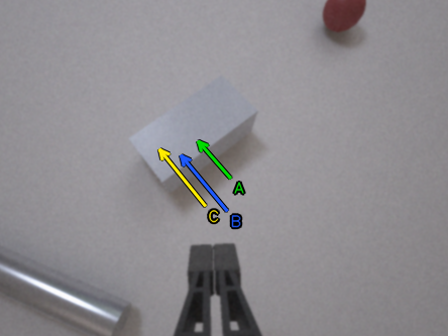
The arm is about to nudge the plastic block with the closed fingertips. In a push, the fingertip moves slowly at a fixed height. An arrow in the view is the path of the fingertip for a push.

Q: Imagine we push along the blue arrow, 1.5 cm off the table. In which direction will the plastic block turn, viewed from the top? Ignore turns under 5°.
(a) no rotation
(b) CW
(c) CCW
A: b
